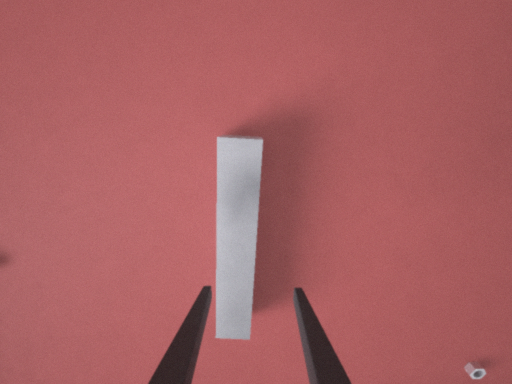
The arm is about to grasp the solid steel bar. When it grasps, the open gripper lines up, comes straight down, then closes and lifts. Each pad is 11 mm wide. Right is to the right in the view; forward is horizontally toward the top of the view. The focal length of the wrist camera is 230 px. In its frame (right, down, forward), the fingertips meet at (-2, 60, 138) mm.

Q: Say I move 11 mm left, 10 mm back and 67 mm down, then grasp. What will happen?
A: It's held firmly, and lifts cleanly.

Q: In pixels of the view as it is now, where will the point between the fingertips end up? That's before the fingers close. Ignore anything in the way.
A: (241, 247)

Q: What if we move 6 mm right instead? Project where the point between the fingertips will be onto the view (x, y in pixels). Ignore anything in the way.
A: (263, 292)

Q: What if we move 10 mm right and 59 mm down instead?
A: (265, 242)

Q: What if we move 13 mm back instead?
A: (252, 309)

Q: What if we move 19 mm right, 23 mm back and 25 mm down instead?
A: (278, 294)
